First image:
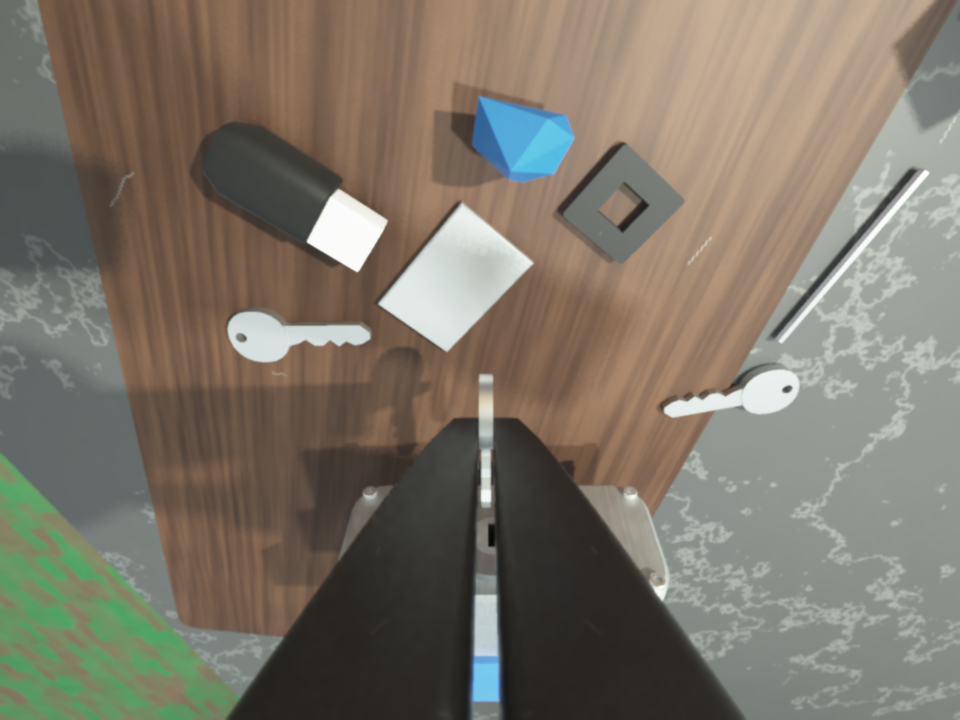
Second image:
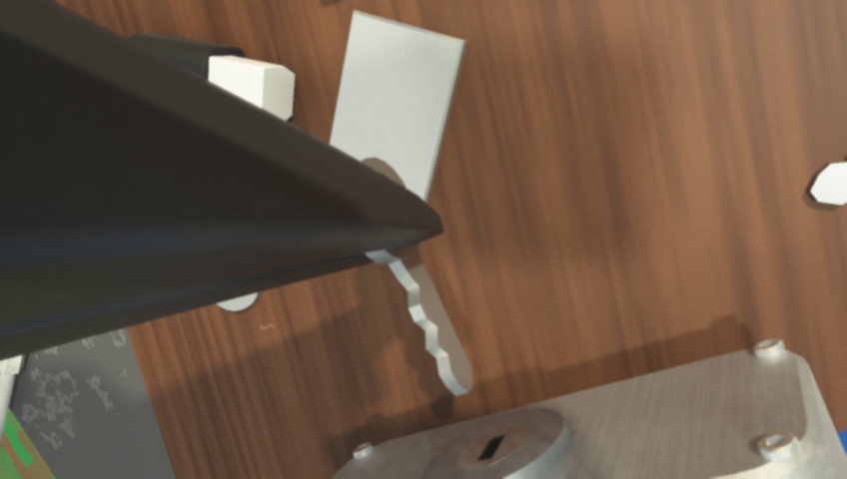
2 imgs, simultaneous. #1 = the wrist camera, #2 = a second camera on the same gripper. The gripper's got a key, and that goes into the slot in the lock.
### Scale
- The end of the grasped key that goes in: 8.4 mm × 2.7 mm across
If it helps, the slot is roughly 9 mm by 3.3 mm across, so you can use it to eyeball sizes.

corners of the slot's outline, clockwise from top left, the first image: [488, 523], [497, 523], [498, 546], [488, 546]
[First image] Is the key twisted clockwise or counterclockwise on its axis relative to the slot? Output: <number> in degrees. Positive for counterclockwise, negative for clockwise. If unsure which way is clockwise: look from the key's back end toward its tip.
0
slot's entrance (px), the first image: [493, 535]
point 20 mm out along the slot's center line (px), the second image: [448, 353]
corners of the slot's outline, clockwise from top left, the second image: [491, 437], [506, 433], [492, 458], [476, 461]
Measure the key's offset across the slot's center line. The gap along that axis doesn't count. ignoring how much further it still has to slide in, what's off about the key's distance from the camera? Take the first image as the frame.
it's too far
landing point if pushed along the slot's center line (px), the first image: [486, 526]
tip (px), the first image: [486, 504]
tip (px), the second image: [464, 391]
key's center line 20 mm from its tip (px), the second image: [422, 299]
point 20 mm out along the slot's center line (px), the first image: [493, 493]
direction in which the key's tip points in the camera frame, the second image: [0.41, 0.91, 0.08]
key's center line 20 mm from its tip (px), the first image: [486, 459]
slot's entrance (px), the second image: [491, 447]
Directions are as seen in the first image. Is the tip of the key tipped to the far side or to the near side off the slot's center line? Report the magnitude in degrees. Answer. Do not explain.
0°
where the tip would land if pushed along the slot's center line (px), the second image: [487, 440]
